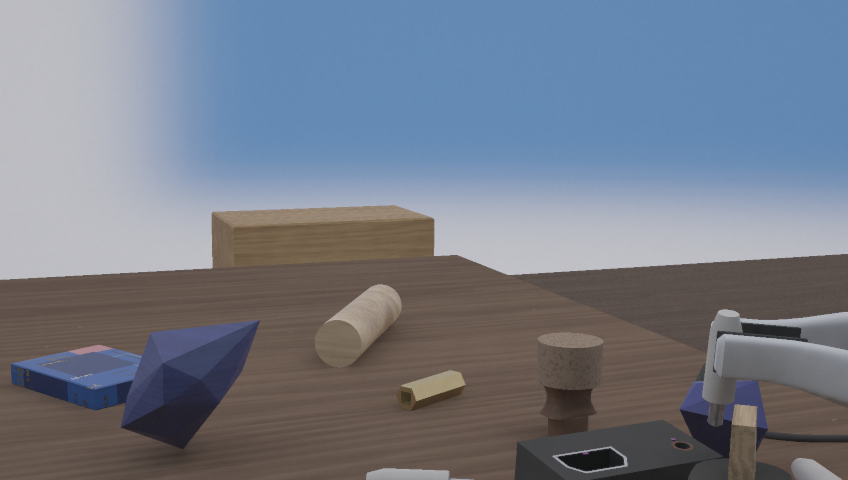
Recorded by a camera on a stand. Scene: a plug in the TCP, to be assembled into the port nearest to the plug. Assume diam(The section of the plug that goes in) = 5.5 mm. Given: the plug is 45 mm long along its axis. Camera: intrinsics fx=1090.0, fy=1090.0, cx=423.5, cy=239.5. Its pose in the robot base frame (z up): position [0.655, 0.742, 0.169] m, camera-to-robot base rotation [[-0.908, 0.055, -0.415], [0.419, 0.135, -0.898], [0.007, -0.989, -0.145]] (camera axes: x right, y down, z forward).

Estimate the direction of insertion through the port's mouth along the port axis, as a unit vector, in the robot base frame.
[0.00, -0.09, -1.00]

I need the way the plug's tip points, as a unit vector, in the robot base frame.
[-0.04, -0.15, -0.99]

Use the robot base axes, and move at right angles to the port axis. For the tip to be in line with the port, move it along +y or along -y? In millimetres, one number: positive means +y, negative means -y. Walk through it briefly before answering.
Move right ≈ -10.9 mm, along [-0.76, 0.65, -0.06]
Move farther from the camera ≈ 1.9 mm, along [-0.65, -0.75, 0.07]
y: -10.9 × 0.65 + 1.9 × -0.75 = -8.5 mm
=> -8.5

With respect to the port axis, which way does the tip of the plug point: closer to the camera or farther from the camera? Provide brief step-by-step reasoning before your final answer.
If it were straight, the plug would be seen about 69° from end-on
It's seen about 65° from end-on
Its rear end leans 69 - 65 = 4° closer to the camera, so its tip points farther from the camera
=> Farther

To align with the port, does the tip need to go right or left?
Left

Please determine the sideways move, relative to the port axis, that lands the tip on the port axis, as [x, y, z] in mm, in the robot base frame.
[7.0, -8.5, 0.8]

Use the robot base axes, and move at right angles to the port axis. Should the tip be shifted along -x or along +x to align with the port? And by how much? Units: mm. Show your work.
Move right ≈ -10.9 mm, along [-0.76, 0.65, -0.06]
Move farther from the camera ≈ 1.9 mm, along [-0.65, -0.75, 0.07]
x: -10.9 × -0.76 + 1.9 × -0.65 = 7.0 mm
=> 7.0 mm +x

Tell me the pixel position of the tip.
(714, 424)

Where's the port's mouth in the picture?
(682, 445)

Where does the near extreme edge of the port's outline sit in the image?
(681, 448)

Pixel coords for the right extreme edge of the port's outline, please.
(690, 447)

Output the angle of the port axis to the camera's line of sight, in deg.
67

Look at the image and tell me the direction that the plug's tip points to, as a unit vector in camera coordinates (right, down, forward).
[-0.03, 0.95, 0.29]

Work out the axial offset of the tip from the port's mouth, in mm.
11.3

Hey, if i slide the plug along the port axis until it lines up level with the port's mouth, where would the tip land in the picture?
(711, 452)

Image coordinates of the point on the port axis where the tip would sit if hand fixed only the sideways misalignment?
(685, 418)

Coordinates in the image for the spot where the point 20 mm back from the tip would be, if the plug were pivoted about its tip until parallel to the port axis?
(720, 374)

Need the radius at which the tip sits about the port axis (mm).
11.1
